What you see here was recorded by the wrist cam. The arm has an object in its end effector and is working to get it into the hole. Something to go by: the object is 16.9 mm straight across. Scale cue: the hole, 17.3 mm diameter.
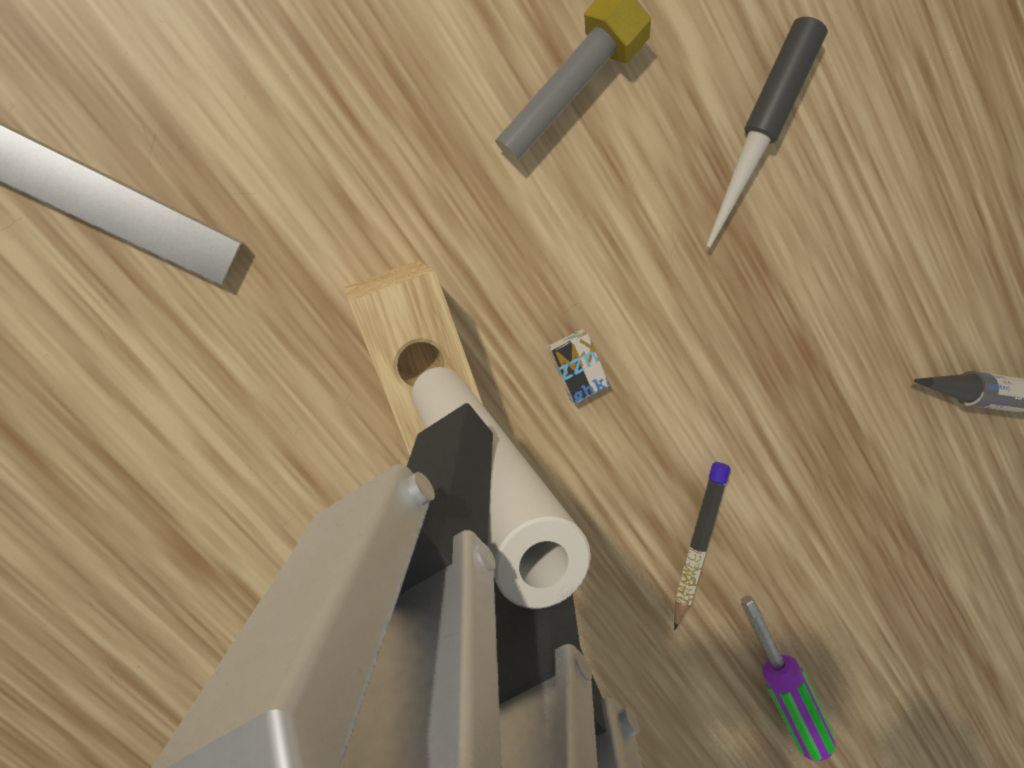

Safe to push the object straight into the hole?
Yes. It's lined up and straight, so slide it straight in.
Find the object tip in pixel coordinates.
(439, 393)
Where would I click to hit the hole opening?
(421, 365)
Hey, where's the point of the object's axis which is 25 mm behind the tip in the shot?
(453, 416)
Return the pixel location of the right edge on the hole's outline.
(444, 364)
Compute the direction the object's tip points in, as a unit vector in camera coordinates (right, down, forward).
[-0.25, -0.24, 0.94]
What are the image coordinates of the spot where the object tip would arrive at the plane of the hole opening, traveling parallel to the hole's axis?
(421, 365)
